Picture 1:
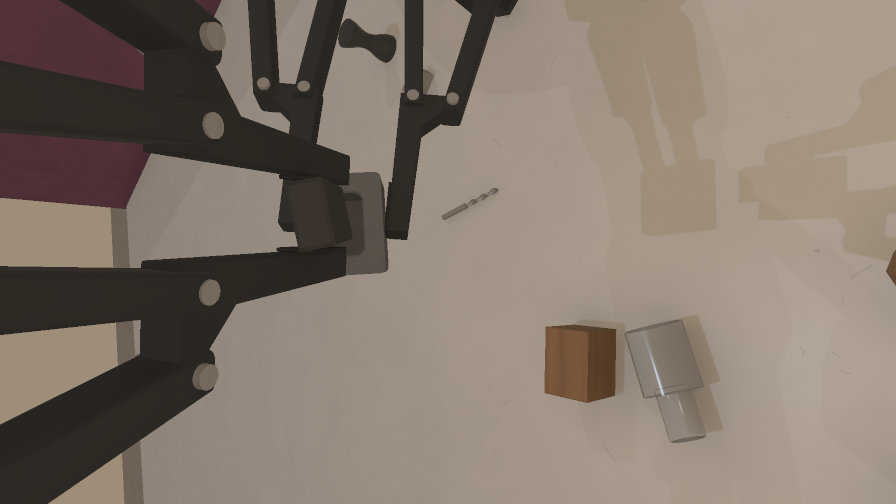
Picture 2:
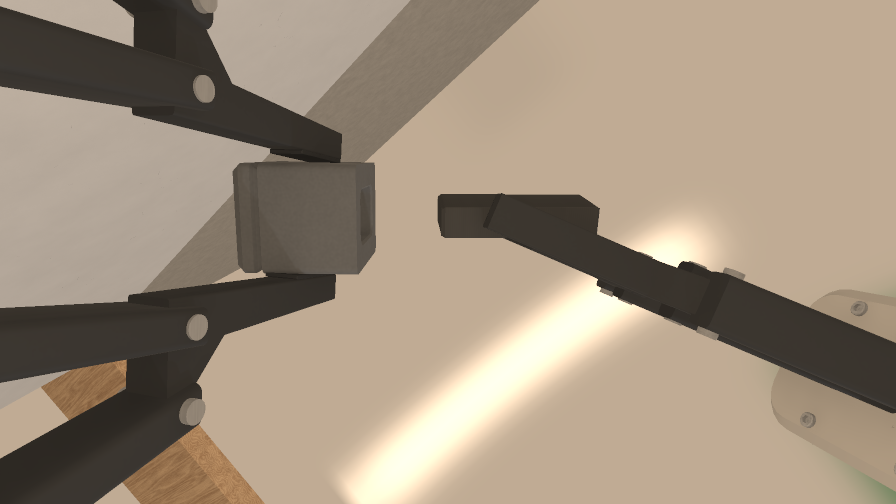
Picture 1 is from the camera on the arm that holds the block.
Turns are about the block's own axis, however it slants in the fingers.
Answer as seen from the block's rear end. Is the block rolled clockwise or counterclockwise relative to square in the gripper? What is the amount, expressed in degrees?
Counterclockwise, 14°

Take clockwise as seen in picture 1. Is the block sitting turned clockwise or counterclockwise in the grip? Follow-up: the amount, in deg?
Counterclockwise, 14°

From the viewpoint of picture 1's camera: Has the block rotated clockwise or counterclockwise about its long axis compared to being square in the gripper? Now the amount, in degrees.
Counterclockwise, 14°
